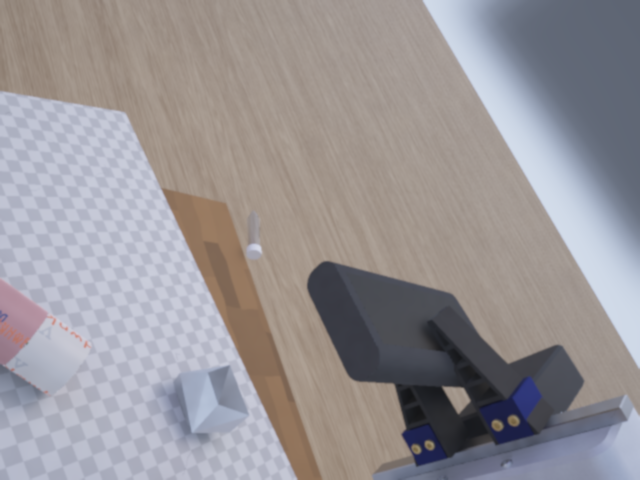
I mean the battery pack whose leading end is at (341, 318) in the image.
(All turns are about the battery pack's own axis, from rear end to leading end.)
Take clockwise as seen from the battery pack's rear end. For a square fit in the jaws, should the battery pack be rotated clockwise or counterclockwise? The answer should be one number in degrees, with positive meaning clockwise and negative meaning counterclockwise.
-17
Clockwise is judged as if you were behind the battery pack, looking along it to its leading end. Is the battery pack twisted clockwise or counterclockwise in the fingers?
clockwise
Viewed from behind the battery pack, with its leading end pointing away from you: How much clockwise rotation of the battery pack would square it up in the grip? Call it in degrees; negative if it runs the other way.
-17
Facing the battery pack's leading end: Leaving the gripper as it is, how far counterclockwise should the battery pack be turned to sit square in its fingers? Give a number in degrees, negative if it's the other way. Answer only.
-17
